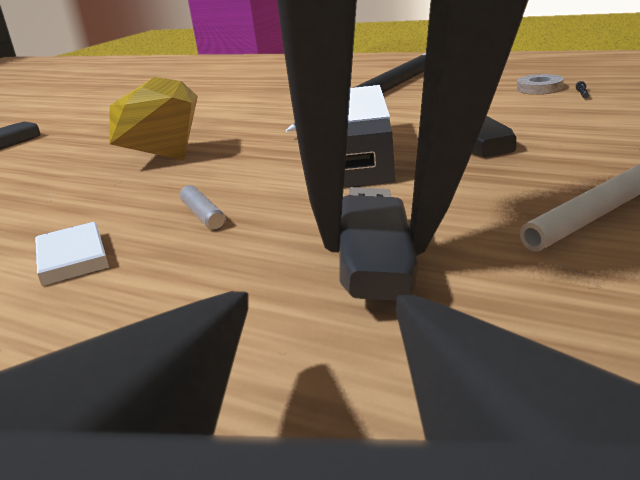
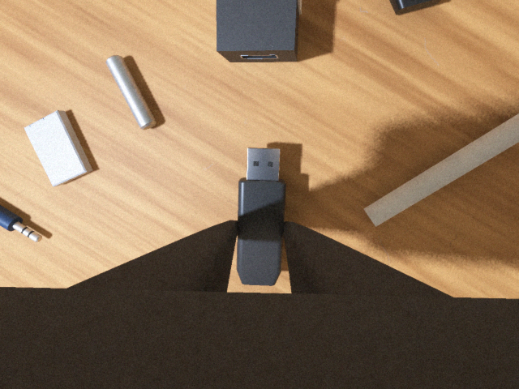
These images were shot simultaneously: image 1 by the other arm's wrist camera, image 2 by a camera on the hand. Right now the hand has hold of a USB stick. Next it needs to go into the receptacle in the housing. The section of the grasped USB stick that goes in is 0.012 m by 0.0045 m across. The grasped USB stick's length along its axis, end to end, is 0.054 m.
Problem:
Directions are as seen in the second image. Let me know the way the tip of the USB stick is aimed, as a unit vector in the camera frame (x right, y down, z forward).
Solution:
[0.04, -0.98, -0.20]

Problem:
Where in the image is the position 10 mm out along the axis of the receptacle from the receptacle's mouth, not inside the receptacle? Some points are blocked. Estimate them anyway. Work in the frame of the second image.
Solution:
[258, 86]

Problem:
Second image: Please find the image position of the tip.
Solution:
[263, 148]

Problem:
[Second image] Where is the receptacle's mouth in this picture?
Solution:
[259, 56]

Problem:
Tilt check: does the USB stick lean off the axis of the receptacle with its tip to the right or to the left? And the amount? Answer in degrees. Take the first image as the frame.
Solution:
right, 1°

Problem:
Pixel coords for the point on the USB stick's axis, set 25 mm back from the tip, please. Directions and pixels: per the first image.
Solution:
[373, 230]

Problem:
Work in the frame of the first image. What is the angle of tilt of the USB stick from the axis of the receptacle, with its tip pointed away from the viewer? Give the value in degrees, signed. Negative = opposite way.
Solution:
0

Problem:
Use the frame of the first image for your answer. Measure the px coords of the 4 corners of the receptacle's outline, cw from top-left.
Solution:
[337, 156], [373, 152], [374, 165], [339, 169]

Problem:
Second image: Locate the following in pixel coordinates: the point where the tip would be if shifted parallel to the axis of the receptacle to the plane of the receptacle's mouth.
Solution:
[266, 56]

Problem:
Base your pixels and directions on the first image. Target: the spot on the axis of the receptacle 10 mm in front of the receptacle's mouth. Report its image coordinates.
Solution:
[357, 171]

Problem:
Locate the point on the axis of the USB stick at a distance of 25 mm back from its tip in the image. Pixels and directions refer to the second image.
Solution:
[261, 213]

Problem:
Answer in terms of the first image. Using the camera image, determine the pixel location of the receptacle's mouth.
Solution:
[356, 161]

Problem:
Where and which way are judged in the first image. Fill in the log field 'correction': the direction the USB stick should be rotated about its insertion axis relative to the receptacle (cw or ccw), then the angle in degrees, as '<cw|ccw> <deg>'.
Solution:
ccw 9

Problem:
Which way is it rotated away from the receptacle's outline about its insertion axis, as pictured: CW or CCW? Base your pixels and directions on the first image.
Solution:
CW

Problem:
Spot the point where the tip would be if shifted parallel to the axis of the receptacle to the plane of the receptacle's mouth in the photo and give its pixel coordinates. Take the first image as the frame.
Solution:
[363, 159]

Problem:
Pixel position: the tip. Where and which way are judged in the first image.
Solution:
[369, 194]

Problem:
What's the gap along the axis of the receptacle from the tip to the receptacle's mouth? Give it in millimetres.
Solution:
31.8 mm

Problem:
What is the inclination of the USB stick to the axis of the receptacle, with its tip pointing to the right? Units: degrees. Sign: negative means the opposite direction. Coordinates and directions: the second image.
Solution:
1
